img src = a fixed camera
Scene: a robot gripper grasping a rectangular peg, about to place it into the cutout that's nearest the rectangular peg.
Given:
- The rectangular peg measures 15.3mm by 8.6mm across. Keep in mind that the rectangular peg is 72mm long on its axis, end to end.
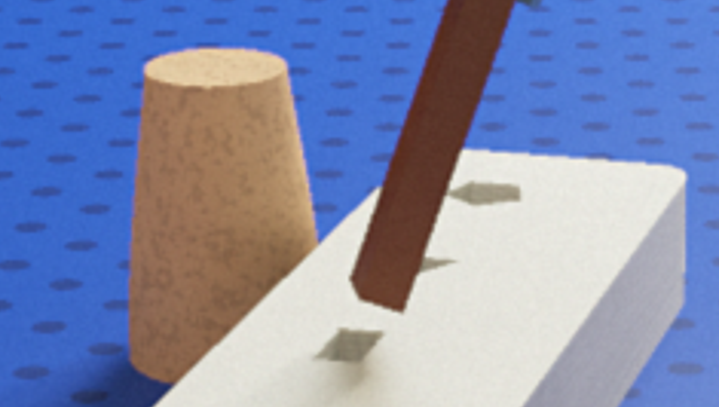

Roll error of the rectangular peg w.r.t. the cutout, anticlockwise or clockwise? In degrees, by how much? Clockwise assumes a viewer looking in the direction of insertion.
anticlockwise, 24°
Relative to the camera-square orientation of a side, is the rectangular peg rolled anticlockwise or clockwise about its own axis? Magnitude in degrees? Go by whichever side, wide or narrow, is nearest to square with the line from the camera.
anticlockwise, 12°
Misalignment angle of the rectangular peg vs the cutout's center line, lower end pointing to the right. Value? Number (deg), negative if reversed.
-21
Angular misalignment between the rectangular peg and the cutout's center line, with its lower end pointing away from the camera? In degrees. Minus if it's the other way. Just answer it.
-7
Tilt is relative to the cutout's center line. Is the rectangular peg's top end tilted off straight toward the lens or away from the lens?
Away from the lens, 7 degrees.
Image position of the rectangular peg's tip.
[375, 297]
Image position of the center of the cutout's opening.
[348, 344]
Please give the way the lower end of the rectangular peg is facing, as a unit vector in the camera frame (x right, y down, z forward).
[-0.35, 0.91, 0.24]
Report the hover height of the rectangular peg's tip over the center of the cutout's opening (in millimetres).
9 mm
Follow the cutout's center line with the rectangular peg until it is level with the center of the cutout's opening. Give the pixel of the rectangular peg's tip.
[377, 345]
